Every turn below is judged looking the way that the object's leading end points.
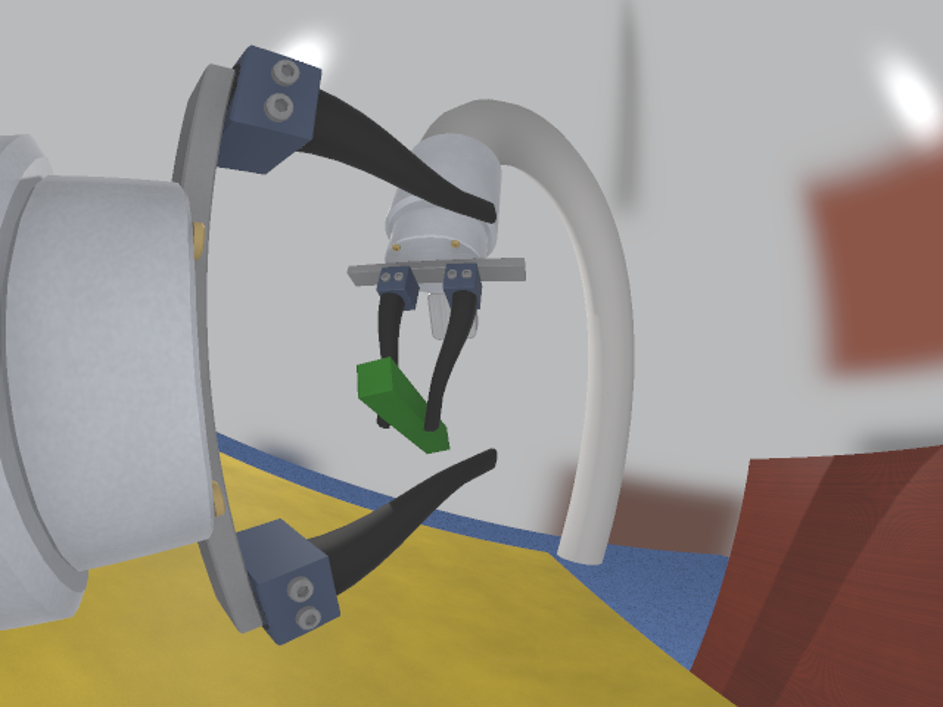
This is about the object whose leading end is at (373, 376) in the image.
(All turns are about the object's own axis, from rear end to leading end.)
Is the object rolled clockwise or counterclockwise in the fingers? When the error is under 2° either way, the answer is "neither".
Clockwise
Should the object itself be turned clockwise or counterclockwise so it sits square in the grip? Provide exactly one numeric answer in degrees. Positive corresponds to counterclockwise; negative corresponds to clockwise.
15
